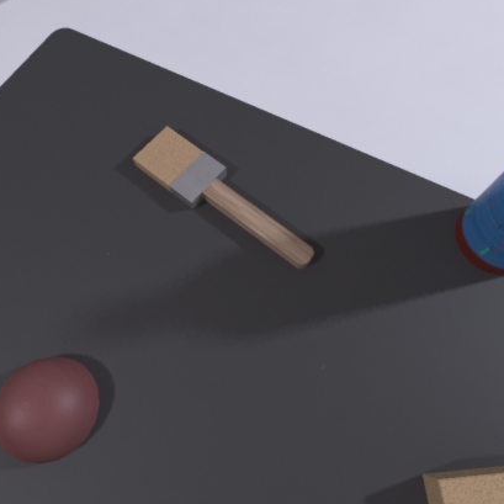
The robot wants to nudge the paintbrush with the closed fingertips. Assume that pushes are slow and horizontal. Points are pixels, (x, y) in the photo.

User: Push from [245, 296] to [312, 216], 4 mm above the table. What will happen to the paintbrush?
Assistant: It slides, and turns counterclockwise by about 25° (seen from above).
